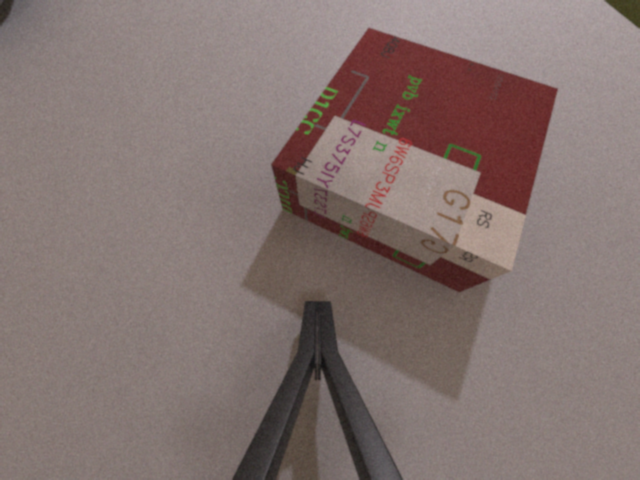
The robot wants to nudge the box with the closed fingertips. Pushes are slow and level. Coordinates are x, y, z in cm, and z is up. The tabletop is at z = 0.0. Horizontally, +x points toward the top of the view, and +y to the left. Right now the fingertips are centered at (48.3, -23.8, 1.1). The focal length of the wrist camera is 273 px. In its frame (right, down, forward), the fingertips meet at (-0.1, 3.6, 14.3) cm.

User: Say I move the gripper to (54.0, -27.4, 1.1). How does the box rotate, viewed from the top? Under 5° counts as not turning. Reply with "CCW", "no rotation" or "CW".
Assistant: no rotation
